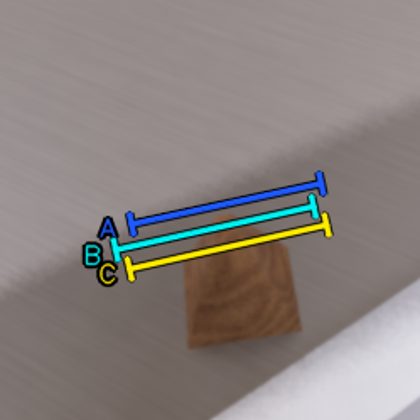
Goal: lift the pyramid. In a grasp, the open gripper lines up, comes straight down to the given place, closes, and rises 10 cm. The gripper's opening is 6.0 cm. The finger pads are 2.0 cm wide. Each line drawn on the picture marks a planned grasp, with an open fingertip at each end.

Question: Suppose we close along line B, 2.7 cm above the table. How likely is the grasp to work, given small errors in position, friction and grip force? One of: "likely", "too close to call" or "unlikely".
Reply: likely
